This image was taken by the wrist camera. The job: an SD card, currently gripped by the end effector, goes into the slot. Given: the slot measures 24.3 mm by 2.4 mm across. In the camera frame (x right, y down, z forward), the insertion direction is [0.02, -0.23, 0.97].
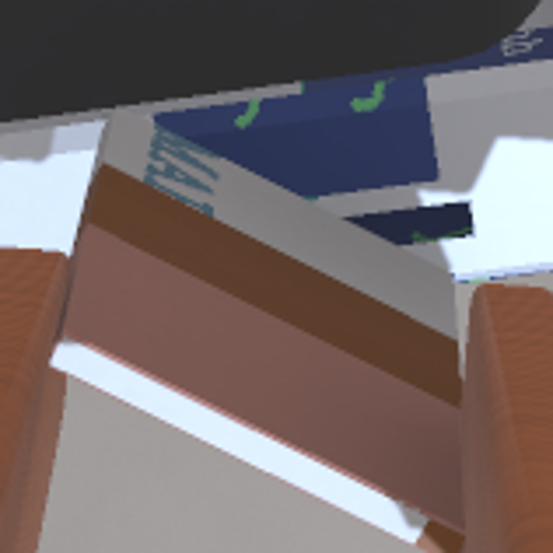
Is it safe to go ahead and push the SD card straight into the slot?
Not yet. Twist the SD card 37° anticlockwise, as seen from its rear end. Move the SD card 2.9 mm away from the viewer. Then slide it straight in.

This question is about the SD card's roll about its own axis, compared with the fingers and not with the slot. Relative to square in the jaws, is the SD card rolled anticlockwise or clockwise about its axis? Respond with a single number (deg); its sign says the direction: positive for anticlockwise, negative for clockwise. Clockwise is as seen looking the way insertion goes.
-24
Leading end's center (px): x=278, y=202
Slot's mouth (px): x=282, y=243
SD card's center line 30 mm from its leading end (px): x=260, y=432
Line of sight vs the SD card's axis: 23°

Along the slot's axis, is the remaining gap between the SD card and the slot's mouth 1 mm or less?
Yes
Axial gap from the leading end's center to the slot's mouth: 0.3 mm
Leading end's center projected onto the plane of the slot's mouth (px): x=278, y=200
